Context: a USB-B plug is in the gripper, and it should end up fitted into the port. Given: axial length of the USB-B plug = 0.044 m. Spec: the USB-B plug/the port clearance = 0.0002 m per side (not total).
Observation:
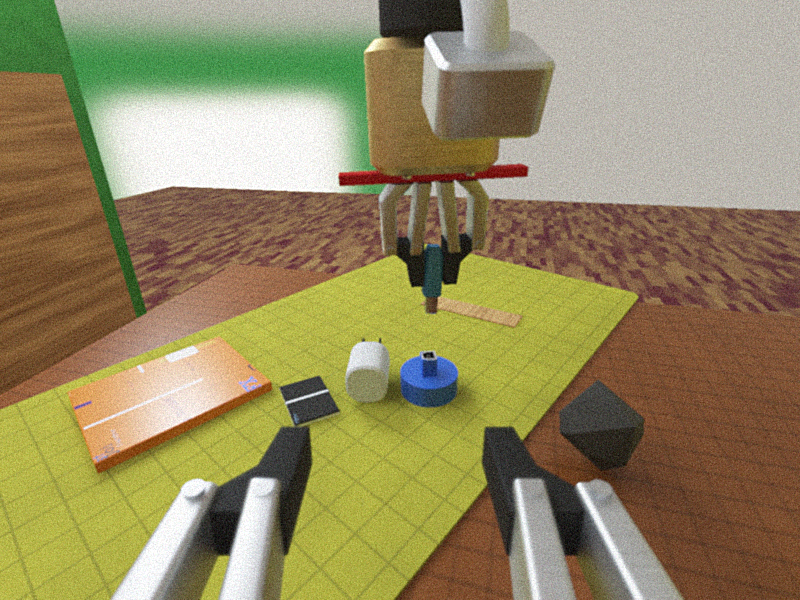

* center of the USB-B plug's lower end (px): [430, 311]
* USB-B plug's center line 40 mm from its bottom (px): [433, 251]
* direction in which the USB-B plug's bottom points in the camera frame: [-0.02, 0.94, 0.33]

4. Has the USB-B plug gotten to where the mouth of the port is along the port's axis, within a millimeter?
no
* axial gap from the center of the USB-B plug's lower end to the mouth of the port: 33.2 mm
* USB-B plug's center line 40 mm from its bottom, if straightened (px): [431, 252]
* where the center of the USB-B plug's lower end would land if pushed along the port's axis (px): [429, 355]

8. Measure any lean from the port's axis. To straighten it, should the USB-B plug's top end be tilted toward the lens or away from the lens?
Toward the lens, 6 degrees.

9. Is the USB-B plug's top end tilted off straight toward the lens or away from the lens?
Away from the lens, 6 degrees.

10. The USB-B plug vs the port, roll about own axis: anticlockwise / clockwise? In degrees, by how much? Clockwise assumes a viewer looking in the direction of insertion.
Unclear from this view: somewhere between 12° clockwise and 24° anticlockwise. I'd look again from closer, or from another side.

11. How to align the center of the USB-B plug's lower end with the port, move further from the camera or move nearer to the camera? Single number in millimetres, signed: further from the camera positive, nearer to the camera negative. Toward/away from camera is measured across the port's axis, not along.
-0.1
